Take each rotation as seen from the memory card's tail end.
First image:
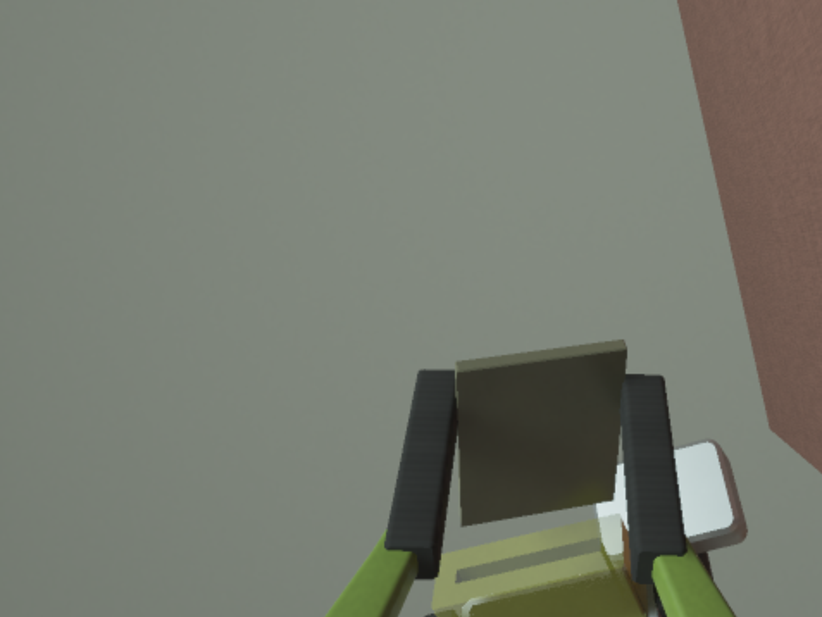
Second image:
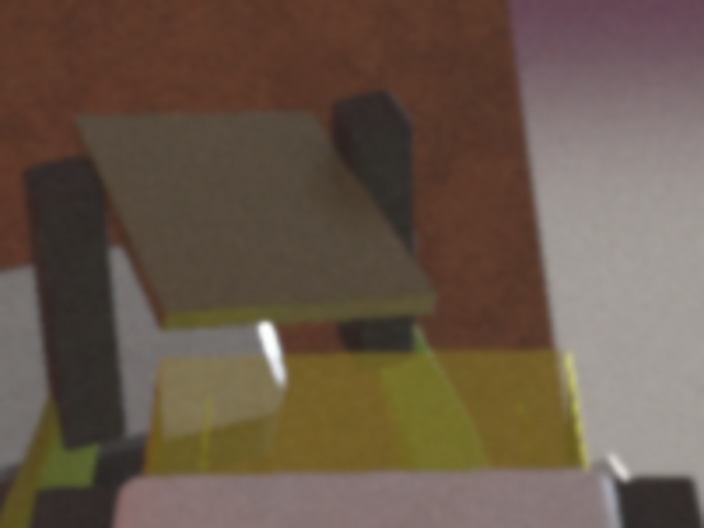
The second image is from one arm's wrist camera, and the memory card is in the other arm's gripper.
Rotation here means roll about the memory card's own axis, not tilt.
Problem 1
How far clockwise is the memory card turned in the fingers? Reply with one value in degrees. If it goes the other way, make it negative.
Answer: -12
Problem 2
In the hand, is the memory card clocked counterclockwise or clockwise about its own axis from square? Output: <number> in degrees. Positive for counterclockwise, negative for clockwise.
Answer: 12
